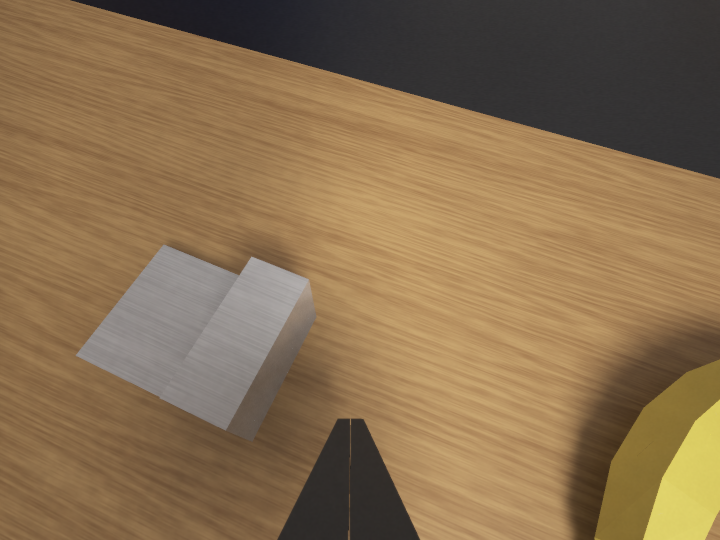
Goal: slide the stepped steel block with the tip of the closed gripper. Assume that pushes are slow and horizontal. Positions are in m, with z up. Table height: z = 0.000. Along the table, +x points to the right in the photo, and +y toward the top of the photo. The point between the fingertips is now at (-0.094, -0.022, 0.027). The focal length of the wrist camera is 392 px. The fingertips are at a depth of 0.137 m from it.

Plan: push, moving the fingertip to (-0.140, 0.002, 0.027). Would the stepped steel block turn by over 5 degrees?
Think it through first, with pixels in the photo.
The push goes from (350, 428) to (228, 358).
In the photo, it goes mostly left.
The center of mass is at (220, 338). Projected to the push's height, it's at (210, 327).
The push's line passes below the center of mass.
Pushing left, below the center of mass, turns it clockwise.
Answer: Yes

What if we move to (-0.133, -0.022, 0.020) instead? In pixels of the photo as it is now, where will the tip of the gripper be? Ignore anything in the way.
(244, 429)

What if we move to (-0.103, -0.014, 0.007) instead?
(327, 411)

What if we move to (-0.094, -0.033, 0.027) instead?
(350, 460)

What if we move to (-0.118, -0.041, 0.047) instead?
(265, 490)
